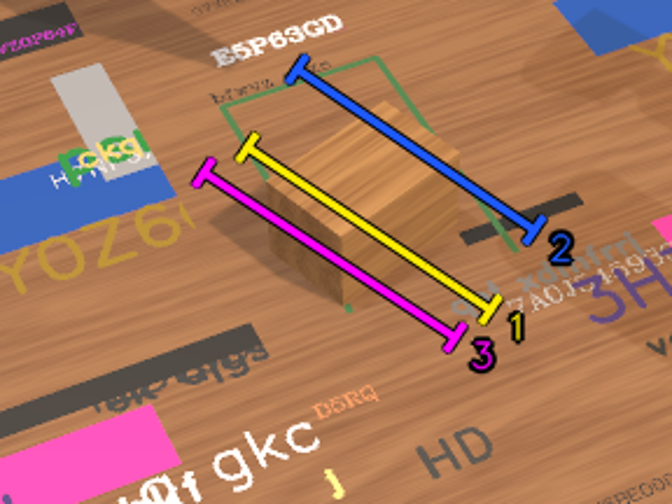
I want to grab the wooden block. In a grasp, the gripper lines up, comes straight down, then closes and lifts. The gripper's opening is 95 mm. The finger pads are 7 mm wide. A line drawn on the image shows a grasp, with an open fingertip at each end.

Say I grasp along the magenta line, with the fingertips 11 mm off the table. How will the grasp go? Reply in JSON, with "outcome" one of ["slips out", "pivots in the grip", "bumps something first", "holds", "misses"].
{"outcome": "holds"}
